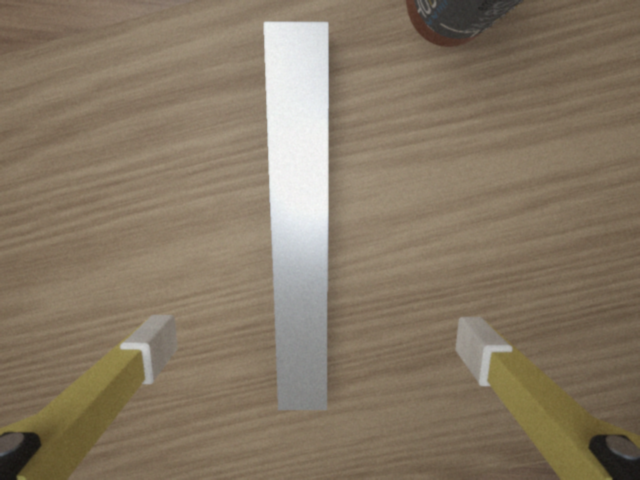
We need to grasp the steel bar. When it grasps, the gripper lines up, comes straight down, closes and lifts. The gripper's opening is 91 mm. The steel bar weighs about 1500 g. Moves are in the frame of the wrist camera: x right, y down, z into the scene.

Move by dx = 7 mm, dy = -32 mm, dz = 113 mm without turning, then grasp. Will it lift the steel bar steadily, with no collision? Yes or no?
Yes
